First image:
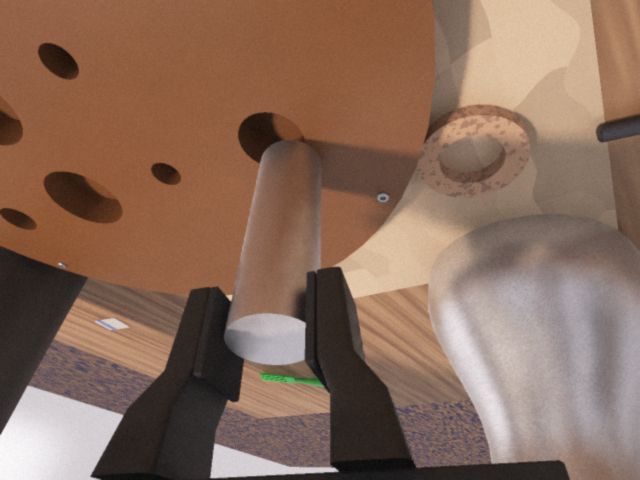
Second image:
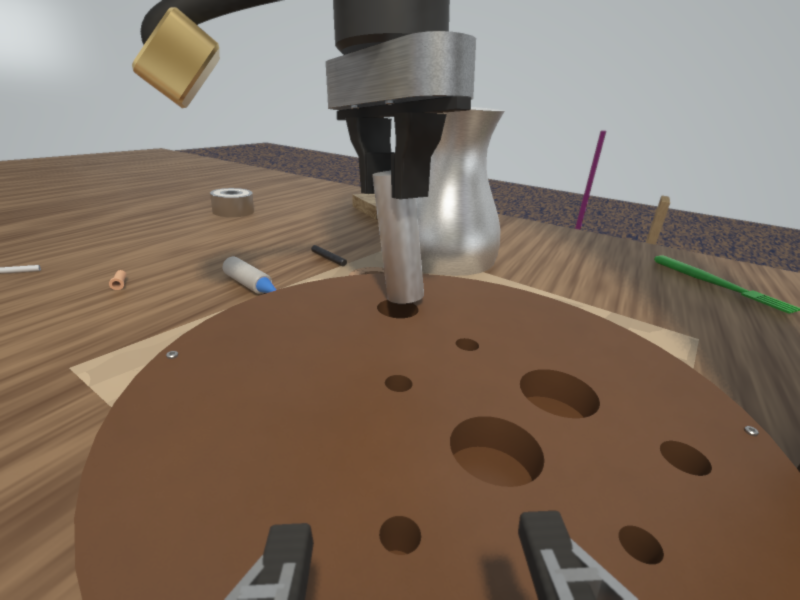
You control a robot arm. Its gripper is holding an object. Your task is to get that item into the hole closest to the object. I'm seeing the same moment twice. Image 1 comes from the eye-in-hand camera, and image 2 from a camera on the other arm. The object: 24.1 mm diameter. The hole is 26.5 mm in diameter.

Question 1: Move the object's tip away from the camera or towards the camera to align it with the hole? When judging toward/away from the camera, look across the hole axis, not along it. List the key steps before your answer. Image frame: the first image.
The first image: leading end at [291, 167], hole at [271, 141]
The second image: leading end at [405, 295], hole at [397, 308]
Let g be the gap along the axis, d the offset away from the first image's camera, and s the offset to the right in the first image
s ≈ 9.9 mm
In the first image it looks 6.6 mm out along the axis: 0.66 g + 0.75 d - 0.04 s = 6.6
In the second image it looks 4.5 mm across the axis (right is positive): 0.99 d - 0.11 s = 4.5
Solving: g = 4.2 mm, d = 5.6 mm
So: Towards

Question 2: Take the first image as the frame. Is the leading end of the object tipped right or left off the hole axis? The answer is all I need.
Left

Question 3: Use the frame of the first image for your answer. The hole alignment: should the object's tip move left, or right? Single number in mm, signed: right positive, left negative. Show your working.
Leading end at [291, 167], hole at [271, 141]
Gap along the axis ≈ 4.2 mm
Pushed straight in, it lands at [293, 160]
Its miss has a component of 25.4 px right
Scale that way ≈ 2.57 px/mm
Offset = 25.4 / 2.57 = 9.9 mm
So: -9.9

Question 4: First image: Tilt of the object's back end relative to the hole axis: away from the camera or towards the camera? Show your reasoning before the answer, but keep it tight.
Leading end at [291, 167]
50 mm back along its center line: [280, 260]
If it were straight, that would be at [264, 273]
The difference has a component of 14.6 px towards the camera
At about 1.72 px/mm, that's 14.6 / 1.72 = 8.5 mm
Its back end leans asin(8.5 / 50) = 10° that way, so its leading end points away from the camera
So: Towards

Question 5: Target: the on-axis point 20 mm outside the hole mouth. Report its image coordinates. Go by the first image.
[260, 177]

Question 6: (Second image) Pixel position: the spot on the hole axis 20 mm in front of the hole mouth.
[400, 279]

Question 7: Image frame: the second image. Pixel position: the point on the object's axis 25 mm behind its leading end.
[401, 259]

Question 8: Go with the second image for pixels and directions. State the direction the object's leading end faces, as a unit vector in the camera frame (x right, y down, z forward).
[0.10, 0.92, 0.38]

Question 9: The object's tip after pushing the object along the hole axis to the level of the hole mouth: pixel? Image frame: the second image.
[405, 301]
